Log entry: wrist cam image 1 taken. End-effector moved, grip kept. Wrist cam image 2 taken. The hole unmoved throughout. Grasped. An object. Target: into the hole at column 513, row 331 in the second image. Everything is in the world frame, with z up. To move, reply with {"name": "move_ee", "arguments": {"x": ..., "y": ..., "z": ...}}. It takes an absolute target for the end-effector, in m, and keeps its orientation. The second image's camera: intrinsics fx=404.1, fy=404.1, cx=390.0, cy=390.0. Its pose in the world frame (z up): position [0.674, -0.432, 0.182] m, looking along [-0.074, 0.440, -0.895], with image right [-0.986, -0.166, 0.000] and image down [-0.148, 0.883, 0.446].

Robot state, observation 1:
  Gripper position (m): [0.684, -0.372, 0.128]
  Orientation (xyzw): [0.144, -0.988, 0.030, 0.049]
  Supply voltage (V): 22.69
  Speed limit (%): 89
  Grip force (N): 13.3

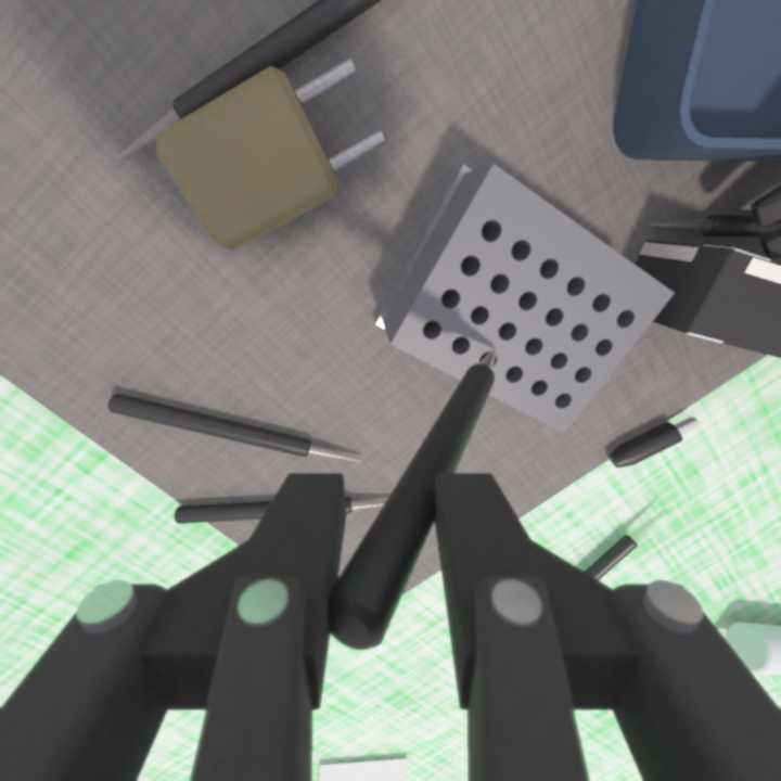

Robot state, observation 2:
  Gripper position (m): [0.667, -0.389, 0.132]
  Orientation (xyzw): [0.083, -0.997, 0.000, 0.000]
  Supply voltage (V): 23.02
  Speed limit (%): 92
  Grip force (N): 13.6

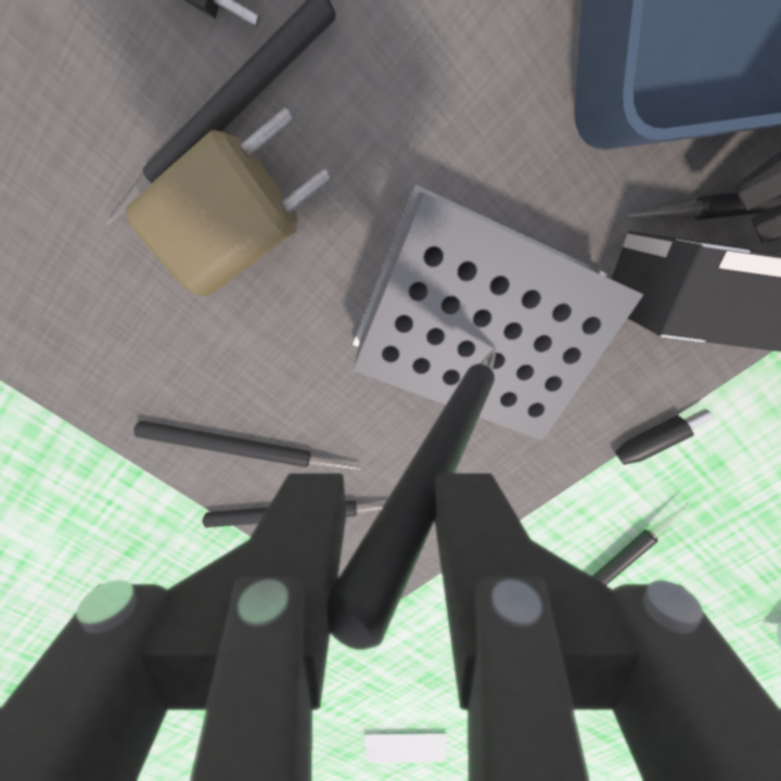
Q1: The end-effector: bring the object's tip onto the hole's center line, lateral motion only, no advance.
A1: {"name": "move_ee", "arguments": {"x": 0.663, "y": -0.395, "z": 0.132}}
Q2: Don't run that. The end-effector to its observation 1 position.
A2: {"name": "move_ee", "arguments": {"x": 0.684, "y": -0.372, "z": 0.128}}
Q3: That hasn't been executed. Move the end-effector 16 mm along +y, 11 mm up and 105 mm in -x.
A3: {"name": "move_ee", "arguments": {"x": 0.562, "y": -0.373, "z": 0.143}}
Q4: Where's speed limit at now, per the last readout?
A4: 92%
